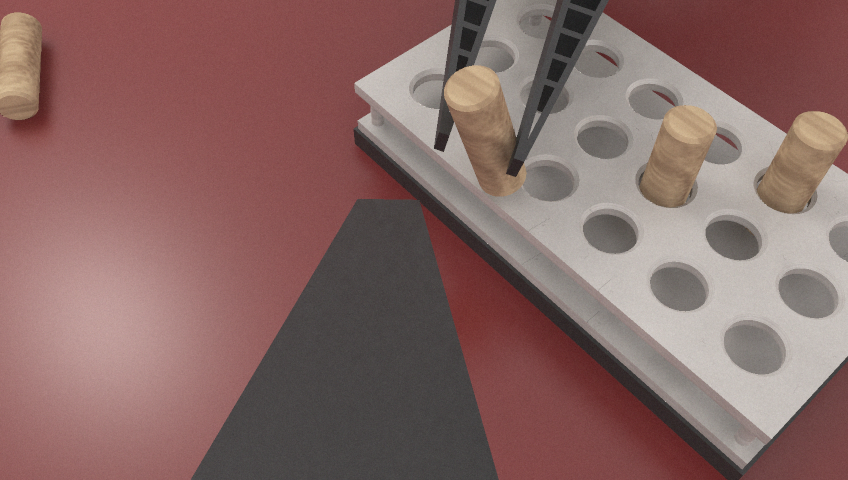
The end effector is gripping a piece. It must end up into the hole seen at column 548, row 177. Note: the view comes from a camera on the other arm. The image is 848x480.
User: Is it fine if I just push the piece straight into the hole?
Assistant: No. Swing the piece's rear end 13.9° to the right and 10.0° away from the viewer, pivoting on its leading end. Move the piece 15 mm to the right and 5 mm away from the viewer. Then guide it straight in.
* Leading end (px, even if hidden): (502, 177)
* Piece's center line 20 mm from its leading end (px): (490, 143)
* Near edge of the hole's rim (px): (545, 198)
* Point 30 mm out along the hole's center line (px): (561, 113)
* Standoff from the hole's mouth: 2 mm
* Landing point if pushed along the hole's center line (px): (502, 181)
